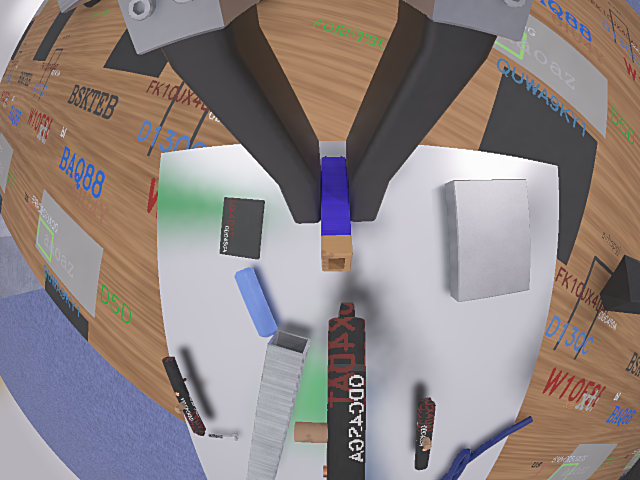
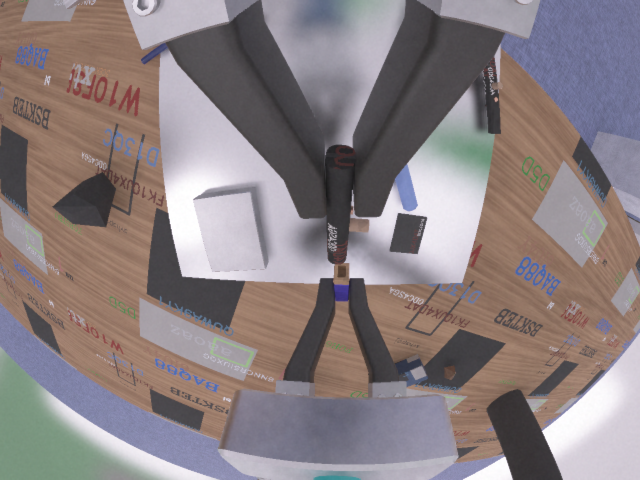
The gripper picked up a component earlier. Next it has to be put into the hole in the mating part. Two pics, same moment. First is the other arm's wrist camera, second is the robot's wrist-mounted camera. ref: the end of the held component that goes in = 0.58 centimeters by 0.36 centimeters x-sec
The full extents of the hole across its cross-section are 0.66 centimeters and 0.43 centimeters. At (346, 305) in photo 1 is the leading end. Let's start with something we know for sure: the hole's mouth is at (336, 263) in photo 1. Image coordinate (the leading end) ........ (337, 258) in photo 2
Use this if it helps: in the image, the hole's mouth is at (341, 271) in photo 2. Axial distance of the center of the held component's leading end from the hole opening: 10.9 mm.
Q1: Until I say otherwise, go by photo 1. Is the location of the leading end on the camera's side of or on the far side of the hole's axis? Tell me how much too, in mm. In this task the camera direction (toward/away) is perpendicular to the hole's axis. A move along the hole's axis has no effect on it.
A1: 2.4 mm to the far side
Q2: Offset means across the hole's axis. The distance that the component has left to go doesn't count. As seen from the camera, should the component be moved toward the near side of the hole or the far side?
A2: near
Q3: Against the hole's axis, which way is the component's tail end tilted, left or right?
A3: Left
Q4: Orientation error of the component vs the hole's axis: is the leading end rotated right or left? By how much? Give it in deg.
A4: 2° right
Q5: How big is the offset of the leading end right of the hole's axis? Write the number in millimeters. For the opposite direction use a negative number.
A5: 2.1
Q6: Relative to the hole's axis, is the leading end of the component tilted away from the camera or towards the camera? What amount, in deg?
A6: 2° away
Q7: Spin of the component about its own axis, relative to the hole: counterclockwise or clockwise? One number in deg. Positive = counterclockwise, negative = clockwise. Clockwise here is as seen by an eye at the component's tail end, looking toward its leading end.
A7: -2
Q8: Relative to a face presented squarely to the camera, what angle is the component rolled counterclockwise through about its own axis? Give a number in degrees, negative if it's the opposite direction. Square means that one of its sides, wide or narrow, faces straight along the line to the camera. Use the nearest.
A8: -5
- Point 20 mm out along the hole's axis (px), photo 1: (338, 338)
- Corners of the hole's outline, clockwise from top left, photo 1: (328, 258), (345, 258), (344, 269), (328, 269)
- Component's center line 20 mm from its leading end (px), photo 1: (346, 383)
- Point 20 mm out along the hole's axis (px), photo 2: (341, 253)
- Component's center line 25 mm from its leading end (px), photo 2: (337, 232)
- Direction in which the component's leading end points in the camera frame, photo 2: [0.00, 0.46, 0.89]
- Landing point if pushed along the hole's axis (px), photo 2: (337, 267)
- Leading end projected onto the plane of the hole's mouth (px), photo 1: (344, 267)
